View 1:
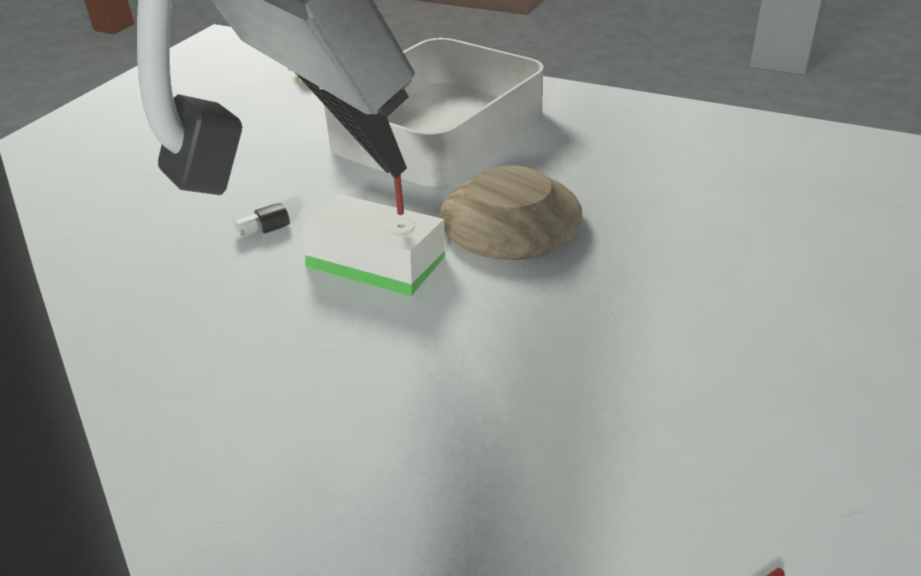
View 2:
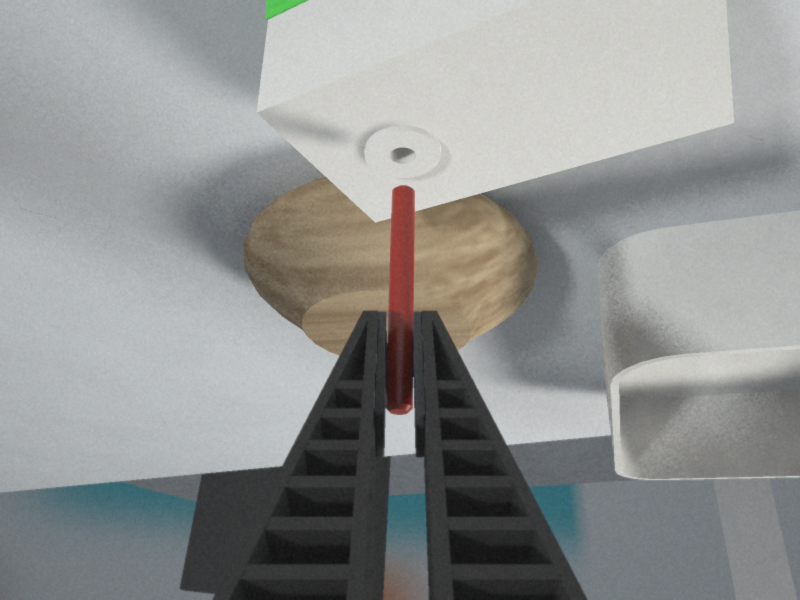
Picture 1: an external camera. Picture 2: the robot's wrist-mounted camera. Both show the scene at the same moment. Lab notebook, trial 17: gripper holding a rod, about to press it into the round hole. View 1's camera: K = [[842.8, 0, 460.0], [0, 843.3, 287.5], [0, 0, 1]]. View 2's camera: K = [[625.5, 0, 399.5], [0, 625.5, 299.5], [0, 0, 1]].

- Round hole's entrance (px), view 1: [401, 225]
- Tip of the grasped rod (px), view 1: [400, 214]
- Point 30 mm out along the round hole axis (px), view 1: [399, 181]
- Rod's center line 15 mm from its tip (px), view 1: [398, 192]
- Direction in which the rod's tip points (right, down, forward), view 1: [0.04, 0.81, 0.59]
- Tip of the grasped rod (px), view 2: [403, 189]
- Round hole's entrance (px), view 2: [402, 155]
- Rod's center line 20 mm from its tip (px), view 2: [401, 281]
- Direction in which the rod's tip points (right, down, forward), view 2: [0.02, -0.89, 0.46]
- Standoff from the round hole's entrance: 8 mm
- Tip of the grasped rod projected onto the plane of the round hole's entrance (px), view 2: [403, 155]
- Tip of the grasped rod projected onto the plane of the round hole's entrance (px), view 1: [401, 225]
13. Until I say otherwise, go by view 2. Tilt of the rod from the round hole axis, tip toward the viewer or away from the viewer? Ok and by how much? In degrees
Away, 4°
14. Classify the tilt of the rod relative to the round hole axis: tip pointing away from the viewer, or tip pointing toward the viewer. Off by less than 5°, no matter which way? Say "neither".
neither
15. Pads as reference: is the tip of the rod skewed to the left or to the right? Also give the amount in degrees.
Right, 1°
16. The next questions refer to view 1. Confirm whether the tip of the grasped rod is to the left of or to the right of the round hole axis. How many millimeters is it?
0 mm
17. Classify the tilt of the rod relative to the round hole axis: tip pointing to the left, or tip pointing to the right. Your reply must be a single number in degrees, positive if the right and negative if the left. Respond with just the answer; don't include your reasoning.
3
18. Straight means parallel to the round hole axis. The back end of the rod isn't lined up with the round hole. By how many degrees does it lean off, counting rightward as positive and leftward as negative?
-3°
